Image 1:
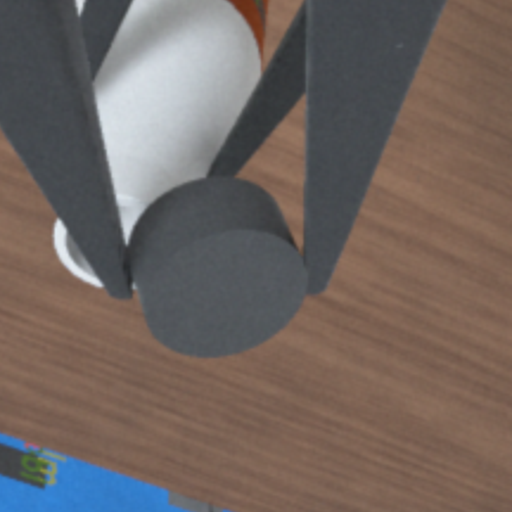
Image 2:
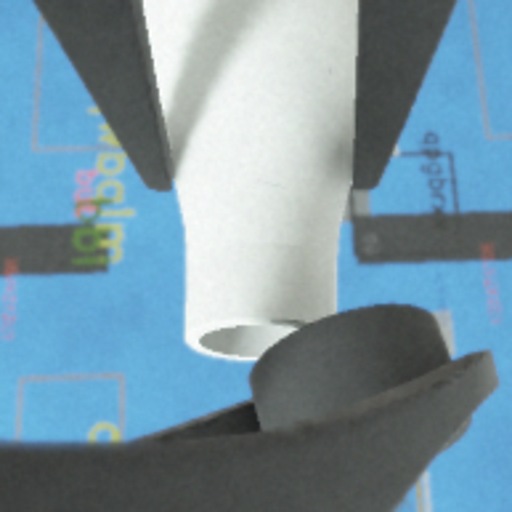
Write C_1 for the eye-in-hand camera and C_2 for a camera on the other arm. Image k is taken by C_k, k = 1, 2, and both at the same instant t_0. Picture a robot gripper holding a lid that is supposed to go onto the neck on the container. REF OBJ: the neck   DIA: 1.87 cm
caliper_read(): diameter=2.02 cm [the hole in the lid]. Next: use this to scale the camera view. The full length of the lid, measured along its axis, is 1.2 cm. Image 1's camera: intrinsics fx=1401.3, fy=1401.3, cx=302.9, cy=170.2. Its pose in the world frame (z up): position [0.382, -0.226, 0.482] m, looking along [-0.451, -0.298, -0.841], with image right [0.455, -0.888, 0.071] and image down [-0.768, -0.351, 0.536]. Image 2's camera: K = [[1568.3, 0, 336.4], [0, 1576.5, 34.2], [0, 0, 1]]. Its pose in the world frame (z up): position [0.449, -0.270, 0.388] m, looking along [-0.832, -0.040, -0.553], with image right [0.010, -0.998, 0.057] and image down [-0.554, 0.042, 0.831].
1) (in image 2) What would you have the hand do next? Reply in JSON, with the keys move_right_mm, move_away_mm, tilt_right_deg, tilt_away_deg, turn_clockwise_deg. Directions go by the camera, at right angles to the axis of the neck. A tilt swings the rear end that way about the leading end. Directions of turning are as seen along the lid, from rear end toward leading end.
{"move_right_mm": -9.8, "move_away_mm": 10.7, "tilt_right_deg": -16, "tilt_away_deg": 9, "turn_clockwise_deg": 0}
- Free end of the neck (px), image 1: (117, 245)
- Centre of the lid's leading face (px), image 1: (206, 239)
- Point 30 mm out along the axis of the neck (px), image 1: (84, 397)
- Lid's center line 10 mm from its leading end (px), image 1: (223, 285)
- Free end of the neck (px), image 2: (260, 341)
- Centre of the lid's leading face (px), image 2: (343, 351)
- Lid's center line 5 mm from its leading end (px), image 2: (356, 391)
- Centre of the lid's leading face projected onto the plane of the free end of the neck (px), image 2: (343, 317)
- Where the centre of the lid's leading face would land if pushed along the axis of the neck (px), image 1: (208, 221)
